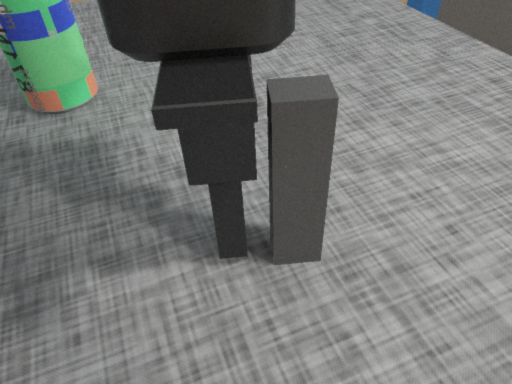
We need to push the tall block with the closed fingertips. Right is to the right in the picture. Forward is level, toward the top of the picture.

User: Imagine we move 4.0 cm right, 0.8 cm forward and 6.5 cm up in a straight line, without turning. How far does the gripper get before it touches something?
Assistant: About 1.3 cm
